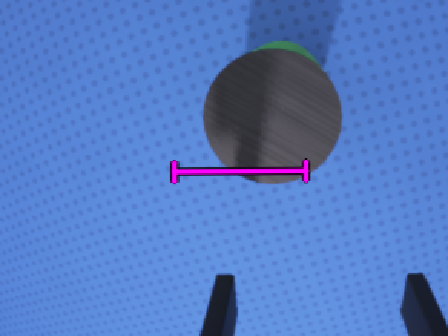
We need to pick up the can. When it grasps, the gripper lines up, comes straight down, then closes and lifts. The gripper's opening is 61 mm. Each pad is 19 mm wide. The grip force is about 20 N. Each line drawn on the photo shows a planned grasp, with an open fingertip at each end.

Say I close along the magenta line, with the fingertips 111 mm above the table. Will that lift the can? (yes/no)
no
